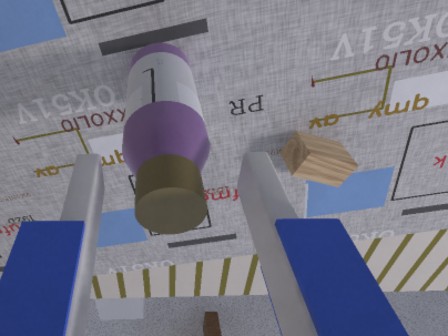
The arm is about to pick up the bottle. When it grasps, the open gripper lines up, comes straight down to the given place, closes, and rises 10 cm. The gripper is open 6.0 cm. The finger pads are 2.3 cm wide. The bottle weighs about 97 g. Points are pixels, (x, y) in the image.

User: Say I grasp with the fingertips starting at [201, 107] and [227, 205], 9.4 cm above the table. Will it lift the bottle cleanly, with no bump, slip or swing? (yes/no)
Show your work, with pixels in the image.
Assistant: Way in: clear.
The fingers overlap it by 2.3 cm from their tips.
They meet a corner or a slope.
That's too steep for friction to hold.
Answer: no
